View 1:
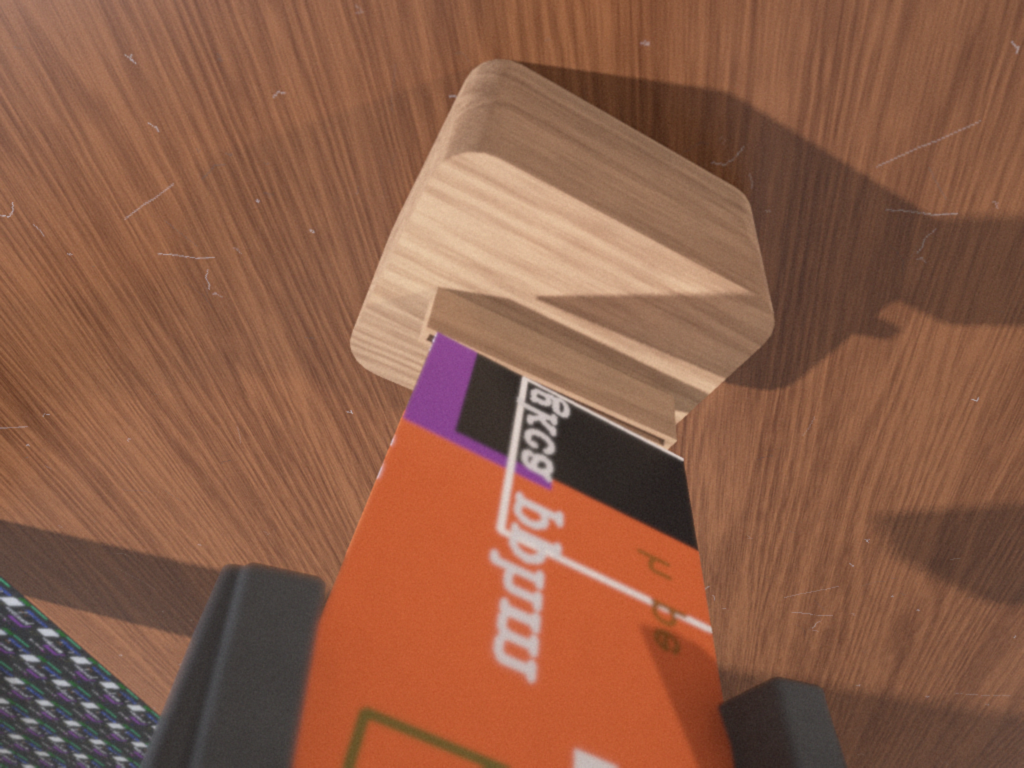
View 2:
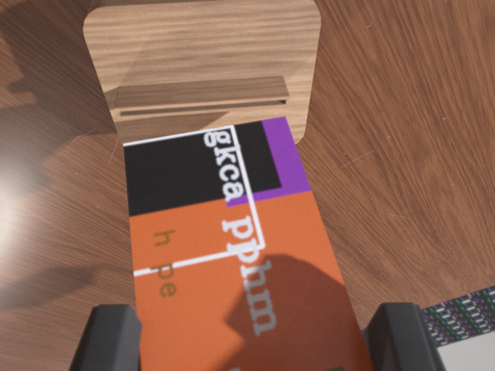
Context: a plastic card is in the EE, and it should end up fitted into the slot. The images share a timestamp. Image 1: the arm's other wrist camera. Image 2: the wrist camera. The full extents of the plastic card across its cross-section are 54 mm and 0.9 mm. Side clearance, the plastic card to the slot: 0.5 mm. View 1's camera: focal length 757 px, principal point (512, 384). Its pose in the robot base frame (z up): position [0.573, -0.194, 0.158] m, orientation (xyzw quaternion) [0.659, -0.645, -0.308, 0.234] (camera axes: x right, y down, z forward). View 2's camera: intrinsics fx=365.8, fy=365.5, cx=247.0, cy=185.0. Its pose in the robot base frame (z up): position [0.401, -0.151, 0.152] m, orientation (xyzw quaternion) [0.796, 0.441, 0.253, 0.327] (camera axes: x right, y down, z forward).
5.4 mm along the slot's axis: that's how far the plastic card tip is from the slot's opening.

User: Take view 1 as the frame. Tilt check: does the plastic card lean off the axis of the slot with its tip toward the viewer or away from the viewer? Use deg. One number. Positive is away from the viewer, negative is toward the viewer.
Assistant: 14
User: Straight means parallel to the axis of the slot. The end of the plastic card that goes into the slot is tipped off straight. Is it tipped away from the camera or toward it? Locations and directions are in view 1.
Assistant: away
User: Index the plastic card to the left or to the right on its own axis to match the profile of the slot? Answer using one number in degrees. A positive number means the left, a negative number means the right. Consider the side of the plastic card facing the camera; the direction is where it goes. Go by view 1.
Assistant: -1
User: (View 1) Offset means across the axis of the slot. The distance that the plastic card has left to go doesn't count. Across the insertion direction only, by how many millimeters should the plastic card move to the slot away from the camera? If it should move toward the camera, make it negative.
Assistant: +4.4 mm
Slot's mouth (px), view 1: (552, 393)
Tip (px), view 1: (563, 398)
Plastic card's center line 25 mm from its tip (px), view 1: (557, 478)
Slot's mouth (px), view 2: (204, 107)
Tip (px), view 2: (206, 129)
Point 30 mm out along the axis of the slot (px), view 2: (208, 173)
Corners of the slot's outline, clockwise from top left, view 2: (120, 111), (285, 99), (284, 104), (121, 116)
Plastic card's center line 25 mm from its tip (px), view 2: (220, 195)
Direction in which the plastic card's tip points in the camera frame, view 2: [-0.22, -0.86, 0.46]
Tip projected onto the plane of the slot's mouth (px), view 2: (205, 119)
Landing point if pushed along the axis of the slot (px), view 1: (564, 378)
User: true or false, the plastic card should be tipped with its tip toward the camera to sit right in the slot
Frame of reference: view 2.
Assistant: false
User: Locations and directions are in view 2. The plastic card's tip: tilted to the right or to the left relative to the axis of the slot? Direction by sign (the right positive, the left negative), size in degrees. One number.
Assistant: -7
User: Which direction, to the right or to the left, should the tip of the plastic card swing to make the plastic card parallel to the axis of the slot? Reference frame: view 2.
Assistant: Right
